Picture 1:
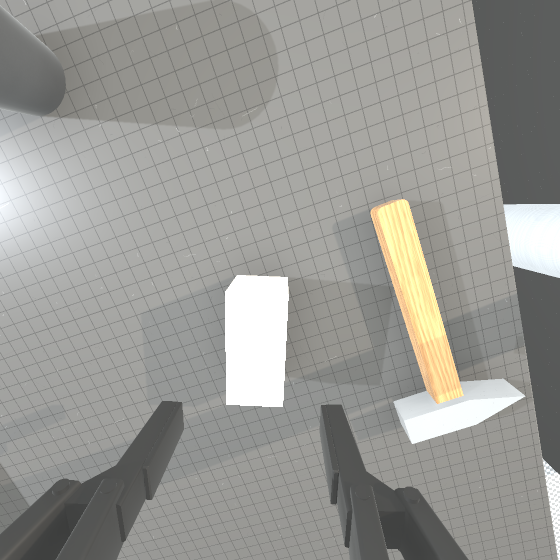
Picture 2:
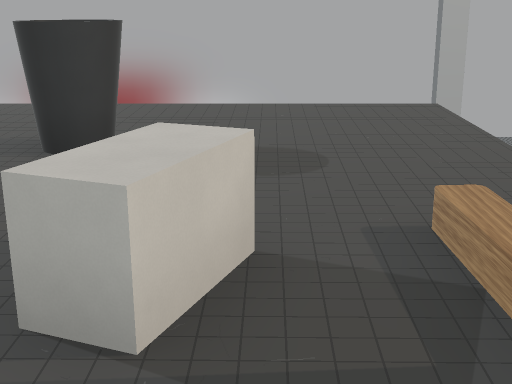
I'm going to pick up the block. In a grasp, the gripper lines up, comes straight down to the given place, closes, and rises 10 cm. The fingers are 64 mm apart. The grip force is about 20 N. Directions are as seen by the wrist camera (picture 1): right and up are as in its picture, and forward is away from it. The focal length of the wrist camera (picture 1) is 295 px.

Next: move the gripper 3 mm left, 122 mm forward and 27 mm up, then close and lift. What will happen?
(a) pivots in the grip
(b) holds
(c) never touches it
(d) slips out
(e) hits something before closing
b

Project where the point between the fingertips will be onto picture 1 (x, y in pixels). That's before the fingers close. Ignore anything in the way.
[261, 322]

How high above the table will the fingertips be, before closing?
19 mm

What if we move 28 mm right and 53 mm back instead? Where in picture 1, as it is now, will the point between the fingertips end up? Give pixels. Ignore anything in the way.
[330, 502]

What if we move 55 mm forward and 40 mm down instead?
[259, 438]

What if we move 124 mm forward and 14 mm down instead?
[265, 367]

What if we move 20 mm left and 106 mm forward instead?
[239, 357]

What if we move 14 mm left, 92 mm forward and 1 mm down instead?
[244, 363]

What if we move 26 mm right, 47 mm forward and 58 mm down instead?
[300, 474]

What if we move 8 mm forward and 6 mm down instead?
[253, 421]

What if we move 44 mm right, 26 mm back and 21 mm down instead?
[361, 503]
